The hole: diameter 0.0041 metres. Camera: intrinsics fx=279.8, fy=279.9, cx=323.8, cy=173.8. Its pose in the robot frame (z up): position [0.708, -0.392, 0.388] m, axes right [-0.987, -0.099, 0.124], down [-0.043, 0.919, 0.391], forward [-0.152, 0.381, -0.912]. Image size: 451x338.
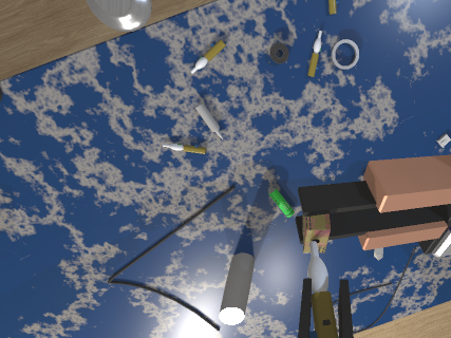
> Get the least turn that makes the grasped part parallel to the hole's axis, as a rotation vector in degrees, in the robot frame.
[-1, 5, -2]
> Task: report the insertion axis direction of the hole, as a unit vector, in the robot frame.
[-0.01, -0.36, -0.93]
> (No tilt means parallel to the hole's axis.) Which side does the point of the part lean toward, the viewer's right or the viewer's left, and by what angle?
The viewer's left, 5.2°
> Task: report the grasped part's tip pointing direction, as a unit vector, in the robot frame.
[0.08, -0.35, -0.93]
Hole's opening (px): [315, 241]
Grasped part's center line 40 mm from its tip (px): [325, 329]
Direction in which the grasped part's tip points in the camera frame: [-0.16, -0.69, 0.70]
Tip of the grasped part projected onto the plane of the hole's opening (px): [313, 241]
